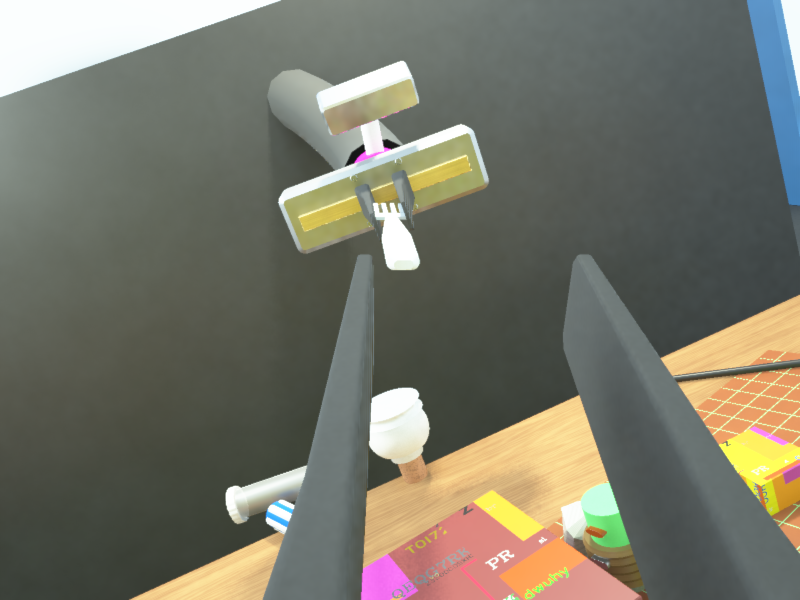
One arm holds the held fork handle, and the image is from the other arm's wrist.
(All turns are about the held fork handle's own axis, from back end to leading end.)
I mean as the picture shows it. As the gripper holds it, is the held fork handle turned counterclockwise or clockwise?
Clockwise

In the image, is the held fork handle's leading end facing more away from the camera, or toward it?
Toward

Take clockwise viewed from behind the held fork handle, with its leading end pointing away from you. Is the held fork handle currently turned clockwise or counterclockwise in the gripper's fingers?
Counterclockwise

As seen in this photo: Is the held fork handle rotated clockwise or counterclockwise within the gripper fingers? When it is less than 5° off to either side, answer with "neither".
Clockwise

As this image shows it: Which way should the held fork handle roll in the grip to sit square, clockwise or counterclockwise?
Counterclockwise
